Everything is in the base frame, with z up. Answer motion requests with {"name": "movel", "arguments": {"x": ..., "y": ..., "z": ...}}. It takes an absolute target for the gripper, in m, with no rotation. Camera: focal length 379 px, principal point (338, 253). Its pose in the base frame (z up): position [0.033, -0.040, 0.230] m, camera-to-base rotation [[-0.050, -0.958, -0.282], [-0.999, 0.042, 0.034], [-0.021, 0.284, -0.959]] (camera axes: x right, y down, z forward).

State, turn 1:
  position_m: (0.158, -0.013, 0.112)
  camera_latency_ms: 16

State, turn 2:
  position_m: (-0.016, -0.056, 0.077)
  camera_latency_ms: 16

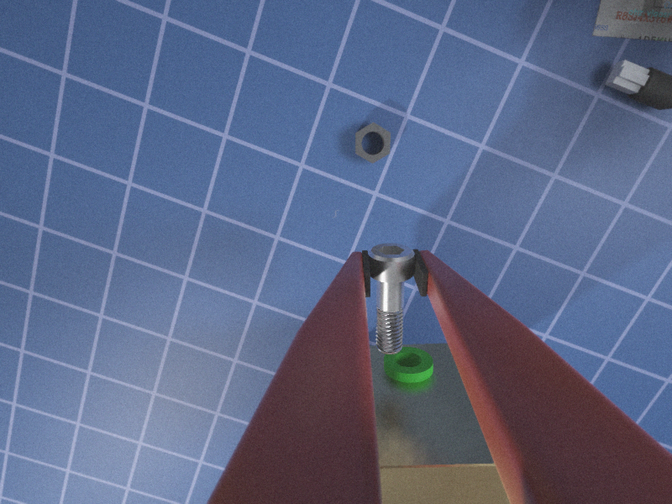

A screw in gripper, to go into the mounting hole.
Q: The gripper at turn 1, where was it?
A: (0.158, -0.013, 0.112)
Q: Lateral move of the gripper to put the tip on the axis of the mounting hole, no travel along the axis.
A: {"name": "movel", "arguments": {"x": -0.016, "y": -0.066, "z": 0.070}}
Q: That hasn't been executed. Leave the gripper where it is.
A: {"name": "movel", "arguments": {"x": -0.016, "y": -0.056, "z": 0.077}}
